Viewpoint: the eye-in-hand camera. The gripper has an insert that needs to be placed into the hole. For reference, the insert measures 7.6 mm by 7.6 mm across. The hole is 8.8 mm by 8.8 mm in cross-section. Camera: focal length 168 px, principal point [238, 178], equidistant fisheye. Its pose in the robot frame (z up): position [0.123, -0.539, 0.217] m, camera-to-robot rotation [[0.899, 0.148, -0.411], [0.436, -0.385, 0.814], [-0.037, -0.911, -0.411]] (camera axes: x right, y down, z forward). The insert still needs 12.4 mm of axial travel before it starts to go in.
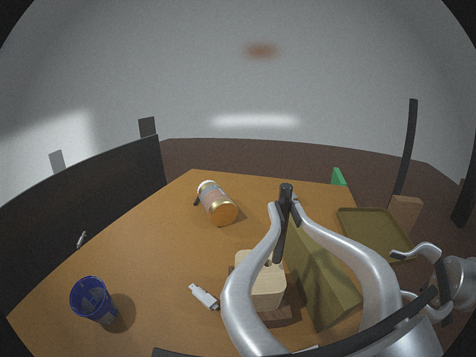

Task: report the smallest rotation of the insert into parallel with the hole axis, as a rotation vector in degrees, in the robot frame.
[0, 0, 0]
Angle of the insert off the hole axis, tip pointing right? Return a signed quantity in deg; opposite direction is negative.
+1
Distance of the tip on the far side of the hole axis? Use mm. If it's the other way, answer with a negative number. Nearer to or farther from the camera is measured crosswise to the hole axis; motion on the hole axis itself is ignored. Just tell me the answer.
-6
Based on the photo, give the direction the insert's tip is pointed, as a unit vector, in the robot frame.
[0.01, 0.00, -1.00]
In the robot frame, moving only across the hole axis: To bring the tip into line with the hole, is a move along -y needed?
No
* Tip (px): [276, 260]
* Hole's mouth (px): [267, 262]
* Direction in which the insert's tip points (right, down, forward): [0.05, 0.91, 0.41]
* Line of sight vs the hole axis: 37°
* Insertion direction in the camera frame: [0.04, 0.91, 0.41]
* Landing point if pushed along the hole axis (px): [274, 269]
